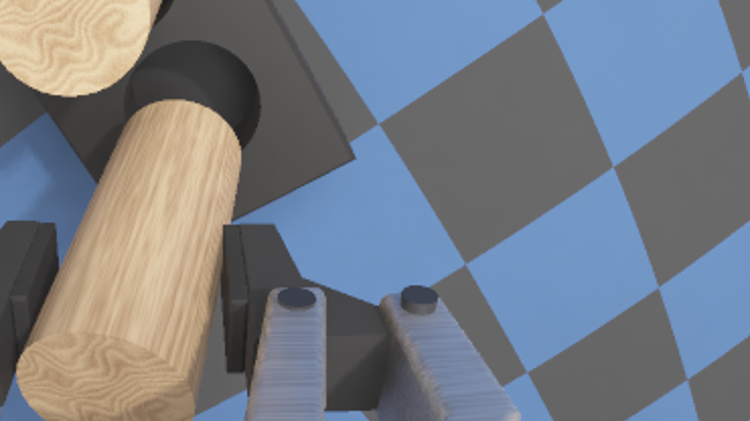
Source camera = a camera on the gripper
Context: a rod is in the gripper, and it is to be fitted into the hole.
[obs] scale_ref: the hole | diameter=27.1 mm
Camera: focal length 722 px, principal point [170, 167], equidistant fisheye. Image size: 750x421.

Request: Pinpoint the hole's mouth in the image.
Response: [192, 107]
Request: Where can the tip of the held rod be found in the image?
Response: [179, 154]
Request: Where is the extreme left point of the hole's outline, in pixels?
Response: [123, 100]
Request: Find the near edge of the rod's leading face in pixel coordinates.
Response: [183, 100]
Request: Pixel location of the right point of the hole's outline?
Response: [260, 114]
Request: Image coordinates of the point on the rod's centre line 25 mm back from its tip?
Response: [153, 238]
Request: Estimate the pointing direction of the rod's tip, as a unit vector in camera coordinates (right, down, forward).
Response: [0.17, -0.54, 0.83]
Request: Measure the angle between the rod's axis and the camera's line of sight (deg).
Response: 33
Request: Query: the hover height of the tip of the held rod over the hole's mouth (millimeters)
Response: 11.7
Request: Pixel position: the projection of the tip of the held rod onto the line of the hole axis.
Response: [190, 127]
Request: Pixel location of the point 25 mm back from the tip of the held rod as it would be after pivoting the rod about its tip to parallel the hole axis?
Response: [172, 217]
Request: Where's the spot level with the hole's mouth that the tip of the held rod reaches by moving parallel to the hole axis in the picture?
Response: [182, 132]
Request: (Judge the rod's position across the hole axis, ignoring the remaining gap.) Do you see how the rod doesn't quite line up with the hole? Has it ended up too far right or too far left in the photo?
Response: It's ended up too far left.
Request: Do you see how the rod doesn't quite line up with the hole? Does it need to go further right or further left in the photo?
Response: It needs to go further right.
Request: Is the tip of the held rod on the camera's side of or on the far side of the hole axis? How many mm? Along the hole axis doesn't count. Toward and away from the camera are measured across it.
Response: 5.4 mm to the far side
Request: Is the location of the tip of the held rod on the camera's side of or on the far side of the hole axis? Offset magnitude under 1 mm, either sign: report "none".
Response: Far side
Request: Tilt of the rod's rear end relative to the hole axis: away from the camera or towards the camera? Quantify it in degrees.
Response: 10 degrees away
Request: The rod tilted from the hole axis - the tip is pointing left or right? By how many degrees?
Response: 6 degrees right
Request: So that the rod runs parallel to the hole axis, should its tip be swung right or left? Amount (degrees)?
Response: 6 degrees left
